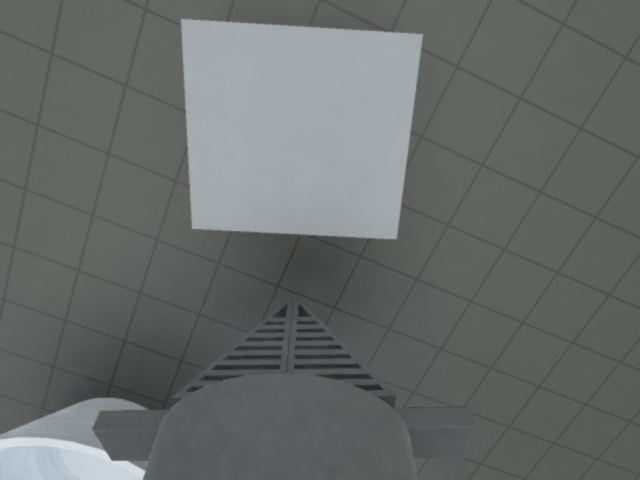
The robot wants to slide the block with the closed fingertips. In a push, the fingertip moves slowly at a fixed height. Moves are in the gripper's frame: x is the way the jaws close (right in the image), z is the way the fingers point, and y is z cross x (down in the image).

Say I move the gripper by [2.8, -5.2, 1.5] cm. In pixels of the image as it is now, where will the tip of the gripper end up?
[376, 161]

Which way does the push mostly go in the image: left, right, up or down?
up

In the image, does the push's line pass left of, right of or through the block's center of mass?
Right of it

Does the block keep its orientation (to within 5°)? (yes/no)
no

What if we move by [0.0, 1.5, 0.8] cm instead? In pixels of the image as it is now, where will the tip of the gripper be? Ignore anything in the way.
[296, 322]
